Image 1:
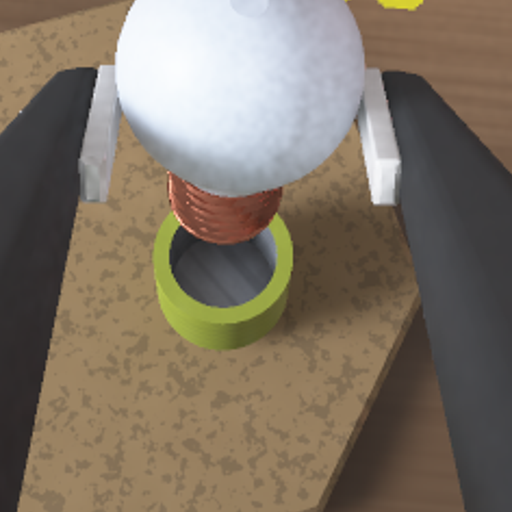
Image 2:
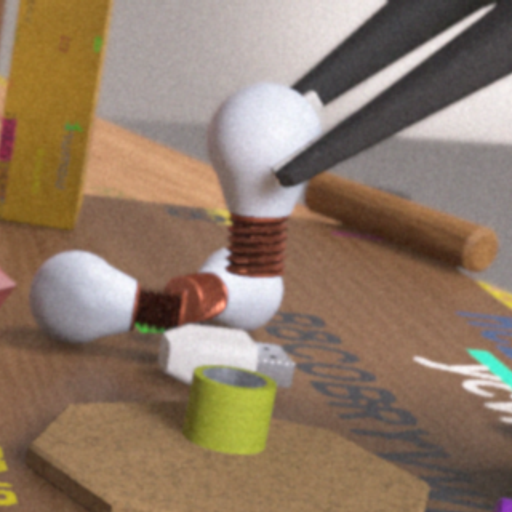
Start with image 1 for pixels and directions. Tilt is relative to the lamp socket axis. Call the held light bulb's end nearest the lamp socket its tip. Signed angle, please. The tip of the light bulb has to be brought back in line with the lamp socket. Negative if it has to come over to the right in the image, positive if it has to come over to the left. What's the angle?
-3.0°

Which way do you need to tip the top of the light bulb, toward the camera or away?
toward

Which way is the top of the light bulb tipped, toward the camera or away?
away

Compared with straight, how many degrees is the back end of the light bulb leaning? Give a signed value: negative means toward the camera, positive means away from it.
+5.6°
